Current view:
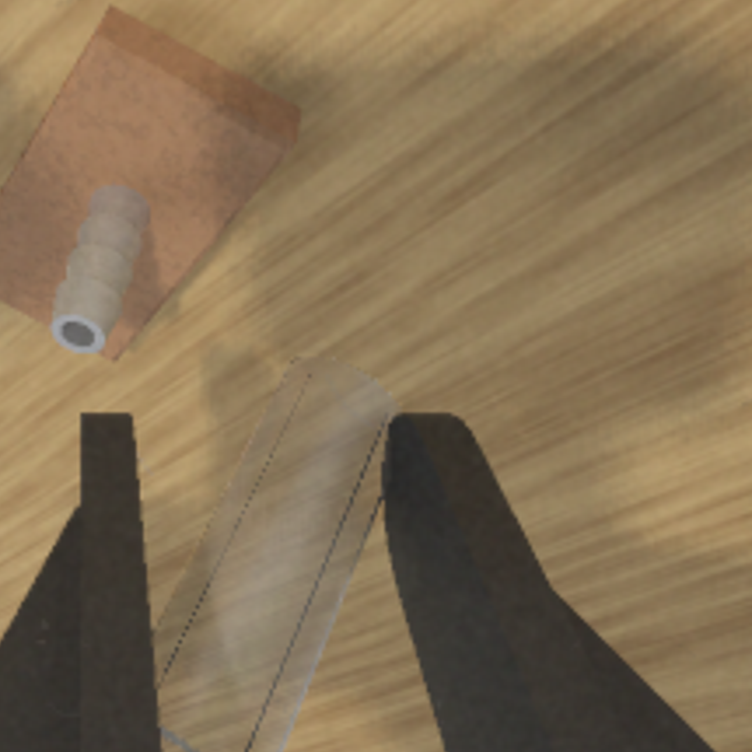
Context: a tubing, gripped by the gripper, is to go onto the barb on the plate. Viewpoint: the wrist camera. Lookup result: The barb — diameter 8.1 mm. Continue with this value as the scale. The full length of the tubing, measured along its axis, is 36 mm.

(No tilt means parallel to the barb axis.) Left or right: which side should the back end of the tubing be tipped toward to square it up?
Right
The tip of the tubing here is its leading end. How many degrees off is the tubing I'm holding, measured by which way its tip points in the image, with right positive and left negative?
16.2°
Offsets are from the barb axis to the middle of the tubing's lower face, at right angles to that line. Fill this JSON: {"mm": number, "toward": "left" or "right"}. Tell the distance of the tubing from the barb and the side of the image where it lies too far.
{"mm": 29.3, "toward": "right"}
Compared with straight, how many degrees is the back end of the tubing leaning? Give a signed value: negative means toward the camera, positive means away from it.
+10.0°
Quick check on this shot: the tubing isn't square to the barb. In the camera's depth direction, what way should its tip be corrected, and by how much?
Away from the camera, 10.0°
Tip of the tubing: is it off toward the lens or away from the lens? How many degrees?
Toward the lens, 10.0°
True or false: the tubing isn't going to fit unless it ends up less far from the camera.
False
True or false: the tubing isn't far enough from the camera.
True
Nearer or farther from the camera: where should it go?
farther
